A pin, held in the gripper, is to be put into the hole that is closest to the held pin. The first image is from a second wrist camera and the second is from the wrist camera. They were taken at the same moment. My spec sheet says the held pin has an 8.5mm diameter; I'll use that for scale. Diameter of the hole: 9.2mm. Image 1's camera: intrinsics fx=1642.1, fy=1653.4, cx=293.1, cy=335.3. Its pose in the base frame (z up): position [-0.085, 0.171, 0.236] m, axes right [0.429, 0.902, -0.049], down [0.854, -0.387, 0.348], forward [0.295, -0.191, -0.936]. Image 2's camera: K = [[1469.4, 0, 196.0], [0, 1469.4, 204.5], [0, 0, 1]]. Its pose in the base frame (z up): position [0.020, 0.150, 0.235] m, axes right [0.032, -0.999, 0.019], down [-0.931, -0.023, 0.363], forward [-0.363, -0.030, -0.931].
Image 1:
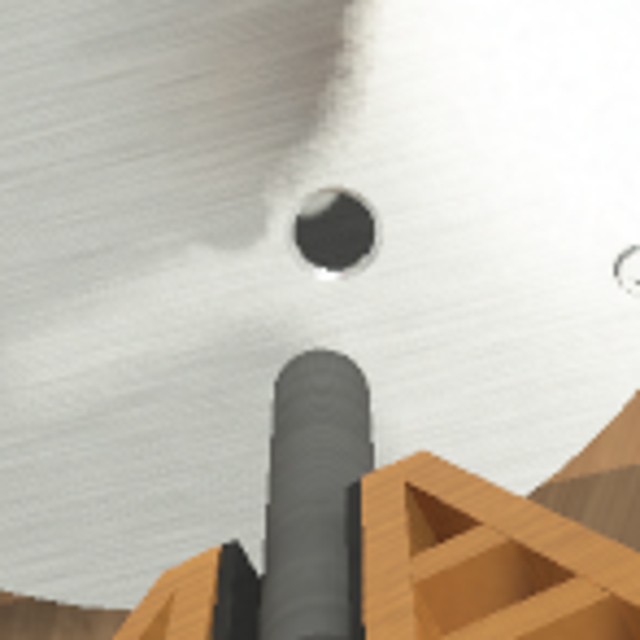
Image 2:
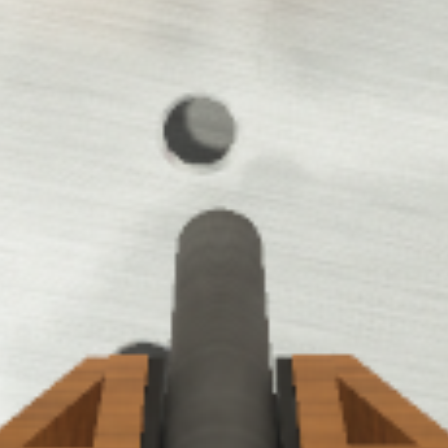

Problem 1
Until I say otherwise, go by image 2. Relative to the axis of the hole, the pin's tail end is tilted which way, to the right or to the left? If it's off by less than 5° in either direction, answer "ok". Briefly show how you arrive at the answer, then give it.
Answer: Tip at (219, 248)
30 mm back along its center line: (220, 390)
If it were straight, that would be at (232, 396)
The difference has a component of 11.7 px to the left
At about 12.57 px/mm, that's 11.7 / 12.57 = 0.9 mm
Its tail end leans asin(0.9 / 30) = 2° that way, so its tip points to the right
So: ok
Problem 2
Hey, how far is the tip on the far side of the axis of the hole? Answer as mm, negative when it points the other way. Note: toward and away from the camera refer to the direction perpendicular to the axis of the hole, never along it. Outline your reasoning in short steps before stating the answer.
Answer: Image 2: tip at (219, 248), hole at (200, 134)
Image 1: tip at (321, 393), hole at (334, 234)
Let g be the gap along the axis, d the offset away from image 2's camera, and s the offset to the right in image 2
s ≈ 1.1 mm
In image 2 it looks 11.4 mm out along the axis: 0.32 g + 0.95 d - 0.01 s = 11.4
In image 1 it looks 14.0 mm out along the axis: 0.29 g - 0.77 d + 0.56 s = 14.0
Solving: g = 41.2 mm, d = -1.9 mm
So: -1.9
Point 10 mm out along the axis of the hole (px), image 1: (331, 262)
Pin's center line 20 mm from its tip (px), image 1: (322, 493)
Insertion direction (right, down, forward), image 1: [0.05, -0.35, 0.94]
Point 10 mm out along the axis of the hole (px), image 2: (202, 160)
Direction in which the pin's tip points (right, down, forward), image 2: [0.01, -0.35, 0.94]
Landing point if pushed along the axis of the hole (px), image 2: (208, 119)
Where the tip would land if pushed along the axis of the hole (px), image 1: (333, 252)
